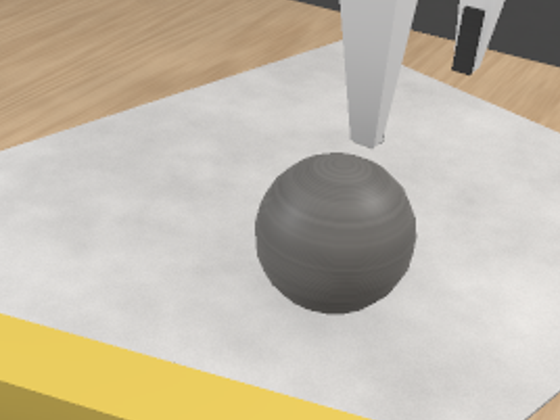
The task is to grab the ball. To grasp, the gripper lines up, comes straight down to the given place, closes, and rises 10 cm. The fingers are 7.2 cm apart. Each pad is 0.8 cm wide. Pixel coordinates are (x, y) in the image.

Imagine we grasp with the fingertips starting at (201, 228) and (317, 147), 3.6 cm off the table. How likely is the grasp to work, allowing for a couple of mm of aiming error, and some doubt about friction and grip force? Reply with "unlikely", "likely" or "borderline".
unlikely
